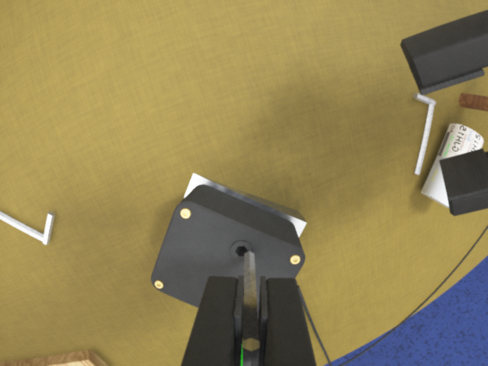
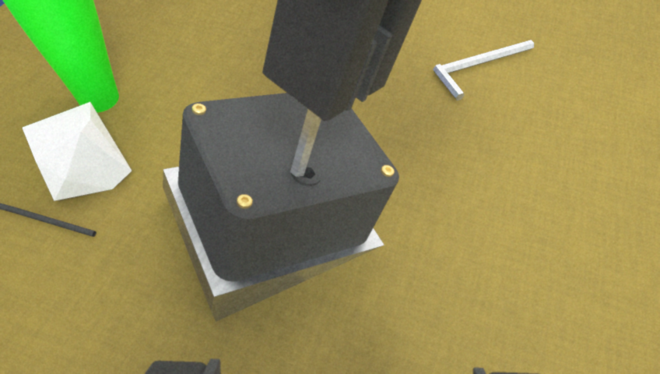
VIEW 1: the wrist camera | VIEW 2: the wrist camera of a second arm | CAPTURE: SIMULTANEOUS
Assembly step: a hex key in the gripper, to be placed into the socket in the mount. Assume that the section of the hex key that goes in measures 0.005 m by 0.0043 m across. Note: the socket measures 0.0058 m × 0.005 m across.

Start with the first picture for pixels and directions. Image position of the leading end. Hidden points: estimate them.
(249, 255)
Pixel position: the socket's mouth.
(241, 251)
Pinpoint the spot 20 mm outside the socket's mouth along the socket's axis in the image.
(238, 274)
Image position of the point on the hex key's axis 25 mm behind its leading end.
(249, 286)
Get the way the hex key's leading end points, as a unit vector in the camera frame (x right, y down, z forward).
[0.01, -0.21, 0.98]
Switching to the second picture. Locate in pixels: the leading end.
(297, 171)
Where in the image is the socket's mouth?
(306, 172)
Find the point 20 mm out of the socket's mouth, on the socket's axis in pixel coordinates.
(322, 125)
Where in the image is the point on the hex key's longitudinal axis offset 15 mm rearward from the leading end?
(307, 137)
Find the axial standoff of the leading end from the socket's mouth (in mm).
1.2
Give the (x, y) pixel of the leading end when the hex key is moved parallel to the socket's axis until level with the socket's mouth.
(296, 174)
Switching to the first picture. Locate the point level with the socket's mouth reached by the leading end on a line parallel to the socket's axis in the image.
(249, 254)
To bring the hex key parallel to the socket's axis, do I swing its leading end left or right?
right
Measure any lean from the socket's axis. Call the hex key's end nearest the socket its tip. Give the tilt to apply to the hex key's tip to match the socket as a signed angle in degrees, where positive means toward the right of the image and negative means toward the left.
+2°
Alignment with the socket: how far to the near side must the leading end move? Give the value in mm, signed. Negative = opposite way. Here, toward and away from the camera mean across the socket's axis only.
1.2
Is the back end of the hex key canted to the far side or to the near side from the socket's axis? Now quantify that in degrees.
0°
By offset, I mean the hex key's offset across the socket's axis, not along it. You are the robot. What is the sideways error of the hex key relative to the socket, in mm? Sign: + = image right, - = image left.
+3.5 mm
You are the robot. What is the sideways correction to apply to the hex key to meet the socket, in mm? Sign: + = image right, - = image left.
-3.5 mm
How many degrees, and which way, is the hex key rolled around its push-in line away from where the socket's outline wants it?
23° counterclockwise.
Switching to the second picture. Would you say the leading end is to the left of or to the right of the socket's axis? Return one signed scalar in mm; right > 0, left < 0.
-2.9
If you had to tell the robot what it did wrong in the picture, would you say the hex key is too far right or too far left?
I'd say it's too far left.
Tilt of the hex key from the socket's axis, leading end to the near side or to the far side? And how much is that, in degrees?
2° to the far side
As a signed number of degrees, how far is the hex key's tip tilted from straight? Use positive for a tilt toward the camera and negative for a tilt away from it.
-2°
